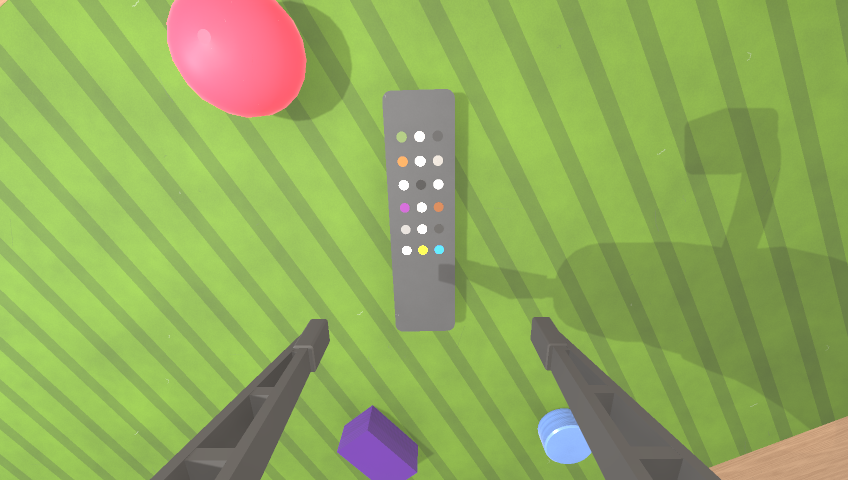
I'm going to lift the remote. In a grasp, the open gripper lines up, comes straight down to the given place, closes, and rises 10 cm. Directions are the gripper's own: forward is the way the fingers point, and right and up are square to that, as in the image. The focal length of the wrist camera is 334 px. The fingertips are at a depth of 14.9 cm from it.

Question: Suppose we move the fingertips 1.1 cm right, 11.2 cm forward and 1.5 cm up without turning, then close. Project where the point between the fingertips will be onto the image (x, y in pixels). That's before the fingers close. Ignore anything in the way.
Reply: (442, 229)

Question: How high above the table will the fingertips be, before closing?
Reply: 0.9 cm

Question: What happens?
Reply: It's held firmly, and lifts cleanly.
